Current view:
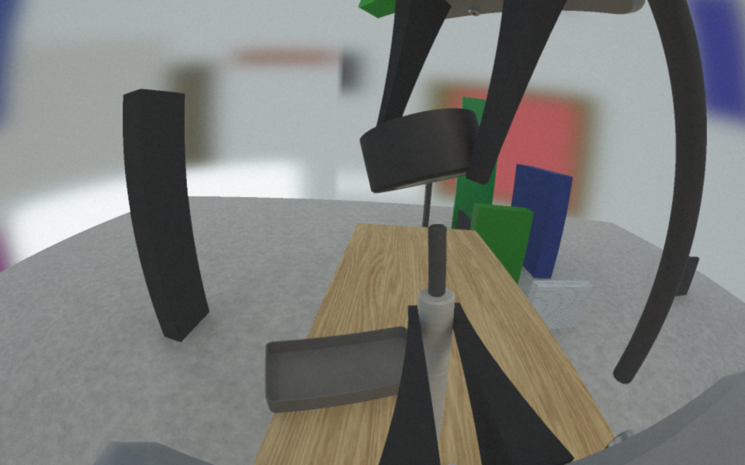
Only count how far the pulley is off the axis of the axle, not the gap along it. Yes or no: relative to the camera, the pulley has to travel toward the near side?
Yes
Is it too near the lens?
No
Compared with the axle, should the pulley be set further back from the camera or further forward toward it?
Further forward
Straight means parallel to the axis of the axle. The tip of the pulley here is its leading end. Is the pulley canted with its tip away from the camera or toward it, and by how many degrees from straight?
Tip toward the camera, 8.4°
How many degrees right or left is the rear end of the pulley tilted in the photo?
10.8° left.
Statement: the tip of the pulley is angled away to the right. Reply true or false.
true
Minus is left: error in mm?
-1.7 mm
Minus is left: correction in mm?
1.7 mm
